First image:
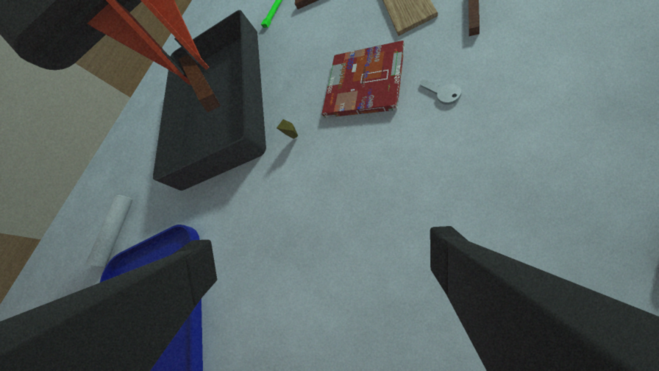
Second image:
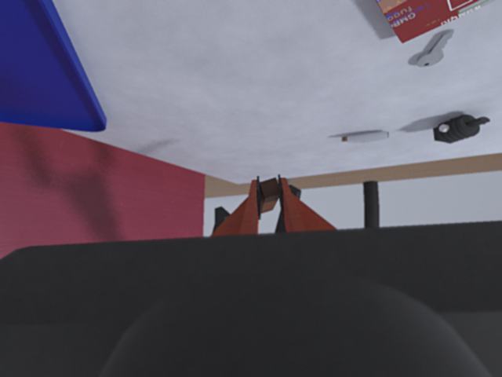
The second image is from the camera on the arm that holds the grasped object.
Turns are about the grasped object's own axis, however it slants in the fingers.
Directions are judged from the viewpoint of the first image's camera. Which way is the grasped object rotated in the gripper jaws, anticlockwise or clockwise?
Clockwise
